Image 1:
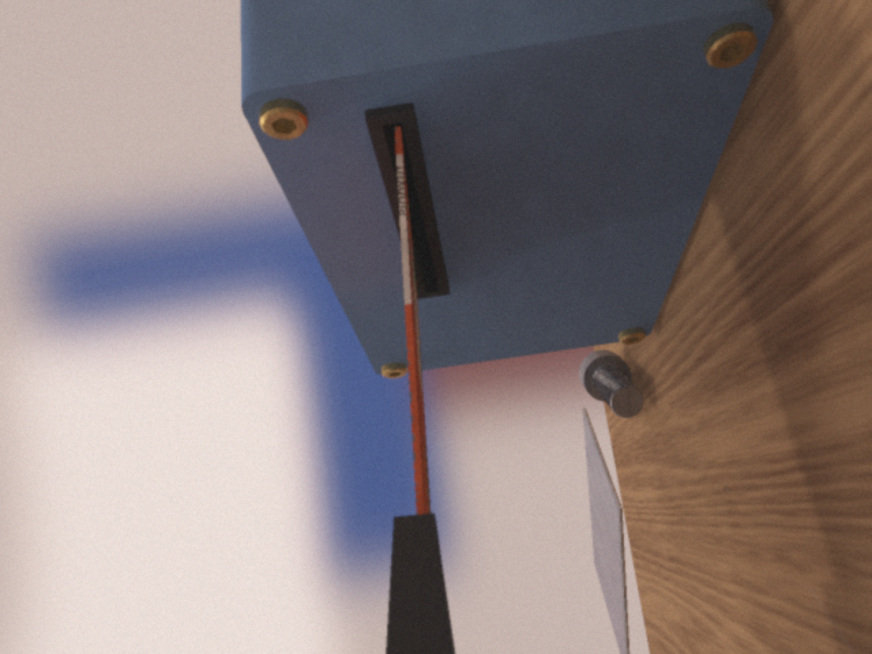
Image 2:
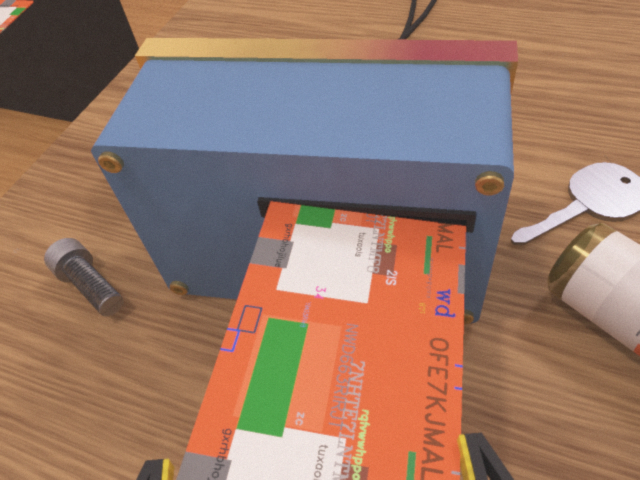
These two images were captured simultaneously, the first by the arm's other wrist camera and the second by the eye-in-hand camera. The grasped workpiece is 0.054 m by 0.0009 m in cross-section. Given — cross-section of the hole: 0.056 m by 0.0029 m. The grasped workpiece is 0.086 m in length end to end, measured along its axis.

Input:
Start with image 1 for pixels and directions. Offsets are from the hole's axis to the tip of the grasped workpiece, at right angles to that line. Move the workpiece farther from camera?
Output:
Yes

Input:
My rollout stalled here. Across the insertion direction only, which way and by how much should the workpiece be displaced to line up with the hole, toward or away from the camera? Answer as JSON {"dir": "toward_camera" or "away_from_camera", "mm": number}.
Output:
{"dir": "away_from_camera", "mm": 0.9}

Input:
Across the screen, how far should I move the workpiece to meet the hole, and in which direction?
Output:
1.5 mm to the right

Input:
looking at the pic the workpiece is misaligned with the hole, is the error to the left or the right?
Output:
to the left

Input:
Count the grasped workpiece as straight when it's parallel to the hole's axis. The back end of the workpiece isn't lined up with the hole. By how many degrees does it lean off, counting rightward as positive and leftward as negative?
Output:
-3°

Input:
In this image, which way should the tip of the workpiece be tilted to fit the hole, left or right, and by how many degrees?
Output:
Left, 3 degrees

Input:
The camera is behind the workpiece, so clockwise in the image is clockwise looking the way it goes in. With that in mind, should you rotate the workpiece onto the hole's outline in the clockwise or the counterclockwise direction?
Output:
Rotate it in the counterclockwise direction.

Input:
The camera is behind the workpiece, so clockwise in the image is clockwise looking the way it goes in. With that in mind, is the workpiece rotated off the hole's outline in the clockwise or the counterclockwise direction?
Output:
It's rotated off in the clockwise direction.

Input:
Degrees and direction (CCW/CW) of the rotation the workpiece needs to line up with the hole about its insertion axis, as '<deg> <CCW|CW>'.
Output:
5 CCW
